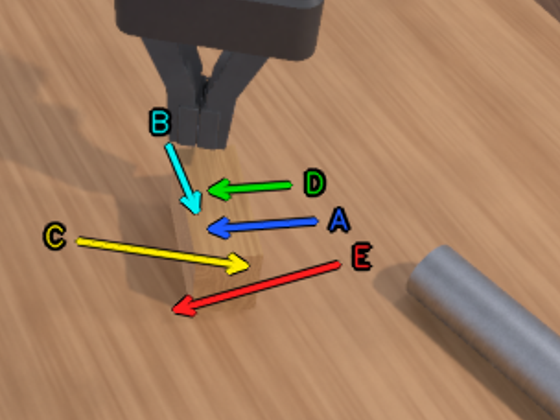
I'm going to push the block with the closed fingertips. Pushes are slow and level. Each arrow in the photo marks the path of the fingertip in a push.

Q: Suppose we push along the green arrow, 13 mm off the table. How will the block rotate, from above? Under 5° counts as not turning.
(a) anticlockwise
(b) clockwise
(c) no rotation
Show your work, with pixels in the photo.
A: The push goes from (288, 185) to (211, 190).
In the photo, it goes mostly left.
The center of mass is at (213, 227). Projected to the push's height, it's at (212, 232).
The push's line passes above the center of mass.
Pushing left, above the center of mass, turns it counterclockwise.
Answer: a
